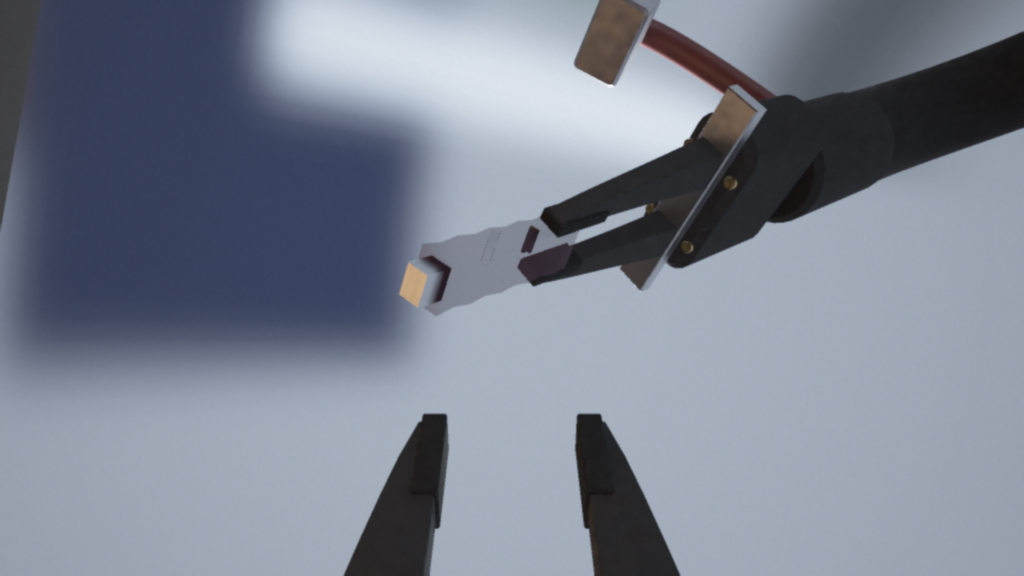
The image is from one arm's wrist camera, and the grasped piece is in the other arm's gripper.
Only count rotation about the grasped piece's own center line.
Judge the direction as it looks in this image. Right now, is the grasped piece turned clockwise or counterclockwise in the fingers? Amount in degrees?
Counterclockwise, 12 deg
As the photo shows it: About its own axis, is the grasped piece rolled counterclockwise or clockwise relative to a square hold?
Counterclockwise
